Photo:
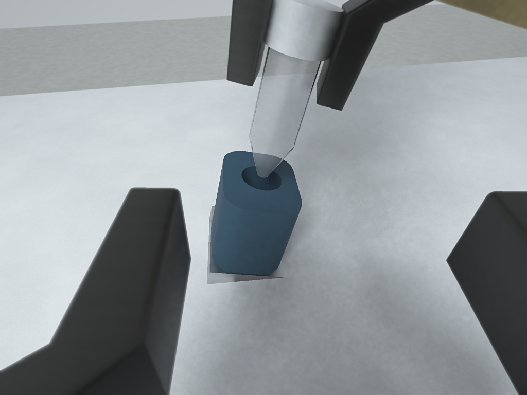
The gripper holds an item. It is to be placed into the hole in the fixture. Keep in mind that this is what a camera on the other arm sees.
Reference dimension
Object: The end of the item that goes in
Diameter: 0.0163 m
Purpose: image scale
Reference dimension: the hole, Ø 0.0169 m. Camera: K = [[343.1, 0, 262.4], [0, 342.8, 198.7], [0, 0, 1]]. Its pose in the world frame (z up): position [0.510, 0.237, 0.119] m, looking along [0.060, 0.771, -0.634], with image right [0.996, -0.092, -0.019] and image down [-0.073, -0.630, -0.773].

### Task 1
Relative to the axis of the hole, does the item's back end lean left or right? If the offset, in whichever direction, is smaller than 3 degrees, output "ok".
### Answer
ok
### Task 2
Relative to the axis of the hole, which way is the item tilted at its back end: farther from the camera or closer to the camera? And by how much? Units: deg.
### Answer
0 degrees
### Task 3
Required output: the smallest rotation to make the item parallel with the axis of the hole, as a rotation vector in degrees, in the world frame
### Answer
[0, 0, 0]
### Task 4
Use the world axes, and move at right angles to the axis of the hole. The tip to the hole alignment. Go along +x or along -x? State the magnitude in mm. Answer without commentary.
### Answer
2 mm +x
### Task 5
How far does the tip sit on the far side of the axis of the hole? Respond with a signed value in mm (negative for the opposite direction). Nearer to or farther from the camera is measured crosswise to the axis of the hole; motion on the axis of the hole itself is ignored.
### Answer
-8
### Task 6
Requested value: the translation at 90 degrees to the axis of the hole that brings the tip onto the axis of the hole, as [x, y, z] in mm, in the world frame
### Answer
[2.0, 8.2, -0.5]
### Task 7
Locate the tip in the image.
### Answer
(262, 174)
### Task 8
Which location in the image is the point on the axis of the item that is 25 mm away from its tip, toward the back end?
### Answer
(279, 113)
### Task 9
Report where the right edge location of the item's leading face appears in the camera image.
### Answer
(267, 175)
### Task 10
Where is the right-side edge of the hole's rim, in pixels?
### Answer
(281, 183)
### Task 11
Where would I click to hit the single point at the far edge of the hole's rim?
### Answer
(264, 167)
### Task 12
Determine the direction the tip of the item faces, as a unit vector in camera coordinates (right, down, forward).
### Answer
[-0.22, 0.77, 0.60]
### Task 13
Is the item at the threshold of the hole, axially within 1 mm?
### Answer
no
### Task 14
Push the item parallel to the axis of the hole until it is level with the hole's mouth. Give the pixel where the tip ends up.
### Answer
(258, 189)
